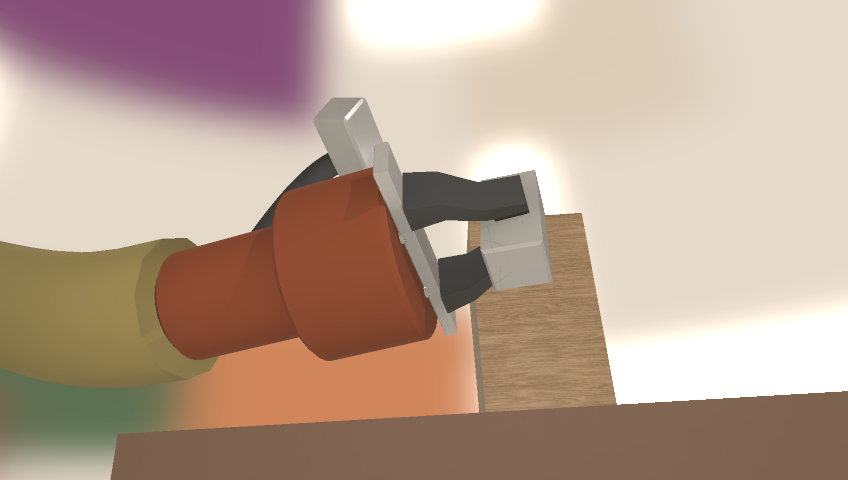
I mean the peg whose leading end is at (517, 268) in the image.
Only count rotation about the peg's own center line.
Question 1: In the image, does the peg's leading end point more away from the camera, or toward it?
Toward

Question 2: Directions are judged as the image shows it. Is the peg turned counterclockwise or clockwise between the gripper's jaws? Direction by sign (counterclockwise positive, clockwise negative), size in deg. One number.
0
